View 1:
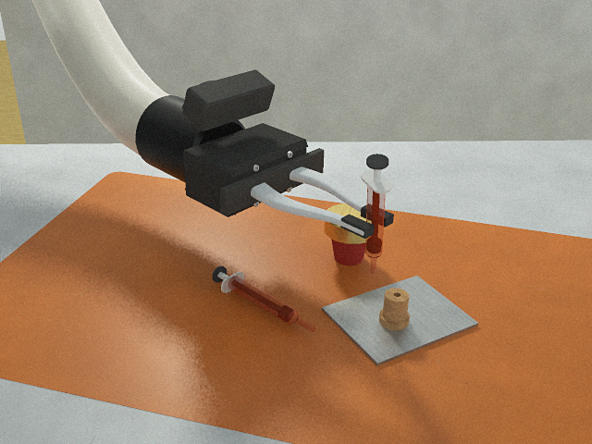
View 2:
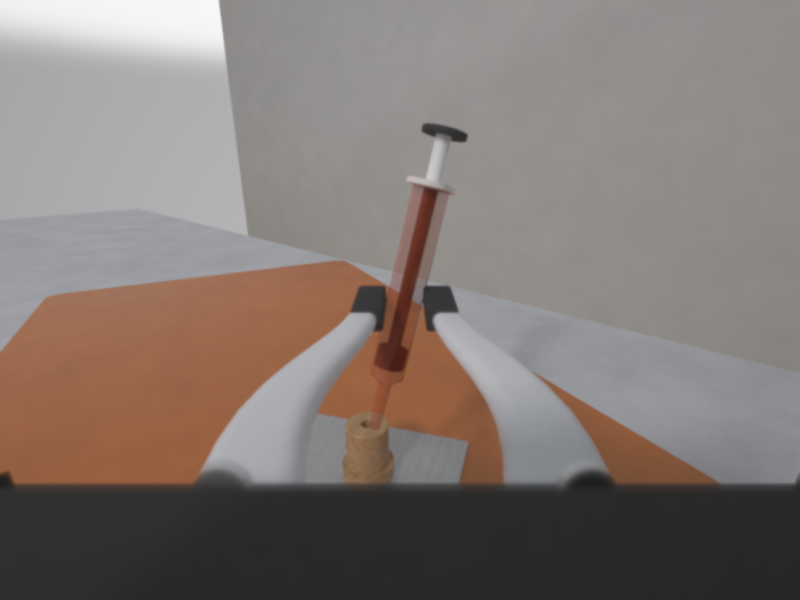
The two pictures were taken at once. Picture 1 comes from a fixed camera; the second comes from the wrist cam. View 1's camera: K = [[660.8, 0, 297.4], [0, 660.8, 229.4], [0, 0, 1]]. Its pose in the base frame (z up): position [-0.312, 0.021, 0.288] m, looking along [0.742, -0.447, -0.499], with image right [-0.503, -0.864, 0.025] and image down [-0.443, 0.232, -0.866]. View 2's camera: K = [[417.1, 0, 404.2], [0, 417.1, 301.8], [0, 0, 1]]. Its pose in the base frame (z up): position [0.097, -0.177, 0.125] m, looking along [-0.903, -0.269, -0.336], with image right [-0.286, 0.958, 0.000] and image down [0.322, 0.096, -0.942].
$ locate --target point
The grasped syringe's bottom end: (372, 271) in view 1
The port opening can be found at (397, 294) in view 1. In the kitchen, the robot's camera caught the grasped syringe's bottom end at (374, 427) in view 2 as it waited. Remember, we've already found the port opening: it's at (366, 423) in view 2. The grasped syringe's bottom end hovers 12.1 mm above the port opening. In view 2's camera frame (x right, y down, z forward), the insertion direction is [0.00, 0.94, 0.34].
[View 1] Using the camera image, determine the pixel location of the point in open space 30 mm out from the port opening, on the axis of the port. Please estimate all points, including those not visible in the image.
(401, 257)

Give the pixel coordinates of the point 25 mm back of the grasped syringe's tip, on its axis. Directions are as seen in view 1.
(374, 246)

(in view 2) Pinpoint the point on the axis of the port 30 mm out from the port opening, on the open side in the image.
(364, 354)

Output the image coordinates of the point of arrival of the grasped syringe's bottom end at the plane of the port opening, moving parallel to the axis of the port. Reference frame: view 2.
(375, 456)

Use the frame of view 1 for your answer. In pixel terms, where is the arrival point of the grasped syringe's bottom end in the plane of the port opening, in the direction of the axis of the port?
(371, 286)

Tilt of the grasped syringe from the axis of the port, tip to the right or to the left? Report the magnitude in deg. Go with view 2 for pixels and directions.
14 deg left

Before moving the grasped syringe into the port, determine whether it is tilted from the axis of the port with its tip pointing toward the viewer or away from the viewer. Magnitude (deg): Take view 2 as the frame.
5 deg toward

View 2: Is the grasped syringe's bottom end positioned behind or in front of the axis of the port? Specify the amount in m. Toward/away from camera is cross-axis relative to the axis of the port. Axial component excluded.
0.0189 m in front

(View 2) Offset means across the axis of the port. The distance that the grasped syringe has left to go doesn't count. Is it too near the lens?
Yes

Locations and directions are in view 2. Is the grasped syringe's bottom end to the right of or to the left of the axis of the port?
right

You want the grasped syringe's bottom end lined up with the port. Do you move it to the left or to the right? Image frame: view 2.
left

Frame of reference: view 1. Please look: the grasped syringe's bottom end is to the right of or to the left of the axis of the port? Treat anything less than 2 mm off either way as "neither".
left

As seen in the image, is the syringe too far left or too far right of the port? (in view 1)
Too far left

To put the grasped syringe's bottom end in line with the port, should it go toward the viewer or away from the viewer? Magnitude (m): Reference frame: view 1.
0.0064 m toward

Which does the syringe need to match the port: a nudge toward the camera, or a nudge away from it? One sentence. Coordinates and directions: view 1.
It needs a nudge toward the camera.
